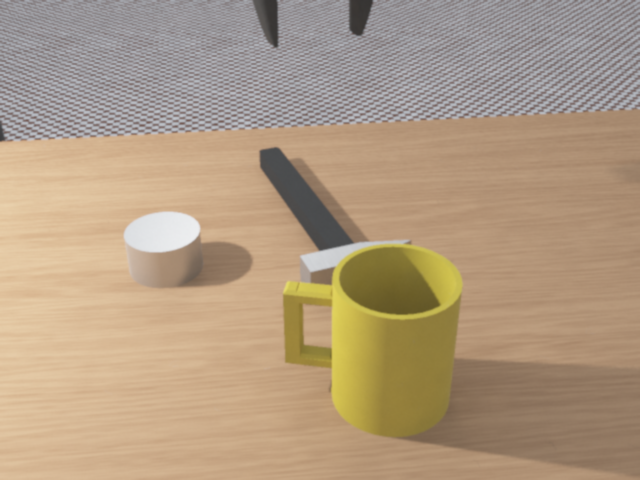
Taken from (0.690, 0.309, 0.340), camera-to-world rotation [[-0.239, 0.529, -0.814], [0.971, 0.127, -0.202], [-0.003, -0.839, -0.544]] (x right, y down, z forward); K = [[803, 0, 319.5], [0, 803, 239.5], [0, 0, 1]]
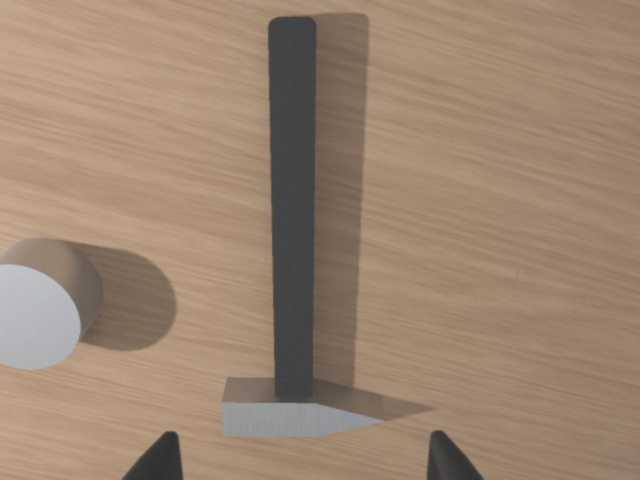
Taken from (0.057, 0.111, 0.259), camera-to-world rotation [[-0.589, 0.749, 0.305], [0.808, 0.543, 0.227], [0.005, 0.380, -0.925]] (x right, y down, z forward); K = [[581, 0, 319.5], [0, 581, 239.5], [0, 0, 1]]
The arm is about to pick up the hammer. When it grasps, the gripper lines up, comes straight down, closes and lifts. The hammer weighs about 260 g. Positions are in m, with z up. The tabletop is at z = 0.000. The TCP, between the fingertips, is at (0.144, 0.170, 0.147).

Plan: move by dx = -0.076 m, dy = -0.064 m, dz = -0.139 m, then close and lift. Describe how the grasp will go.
It swings in the fingers, since they grip too far from its center of mass.
